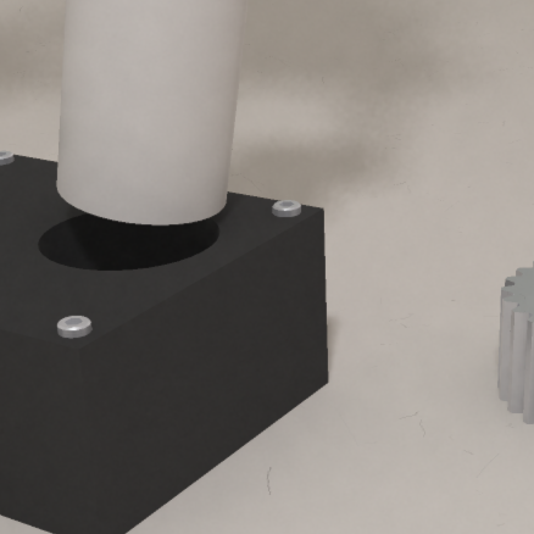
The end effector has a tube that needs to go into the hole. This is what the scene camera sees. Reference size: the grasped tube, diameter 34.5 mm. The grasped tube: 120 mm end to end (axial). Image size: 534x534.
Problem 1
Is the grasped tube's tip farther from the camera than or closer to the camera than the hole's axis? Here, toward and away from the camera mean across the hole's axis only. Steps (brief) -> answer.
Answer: Lower end at [142, 191], hole at [129, 236]
Gap along the axis ≈ 5.9 mm
Pushed straight in, it lands at [144, 219]
Its miss has a component of 16.0 px farther from the camera
Scale that way ≈ 1.68 px/mm
Offset = 16.0 / 1.68 = 9.5 mm
So: Farther

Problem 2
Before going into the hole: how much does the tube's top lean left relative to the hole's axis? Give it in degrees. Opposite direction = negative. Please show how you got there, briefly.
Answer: Lower end at [142, 191]
30 mm back along its center line: [153, 45]
If it were straight, that would be at [128, 43]
The difference has a component of 24.5 px right
At about 5.18 px/mm, that's 24.5 / 5.18 = 4.7 mm
Its top leans asin(4.7 / 30) = 9° that way, so its lower end points left
So: -9

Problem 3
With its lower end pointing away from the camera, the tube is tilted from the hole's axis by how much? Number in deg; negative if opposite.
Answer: 3
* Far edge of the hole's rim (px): [126, 206]
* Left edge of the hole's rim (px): [38, 244]
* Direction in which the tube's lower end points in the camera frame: [-0.11, 0.86, 0.50]
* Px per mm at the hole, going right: 5.0
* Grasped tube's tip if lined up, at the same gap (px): [126, 208]
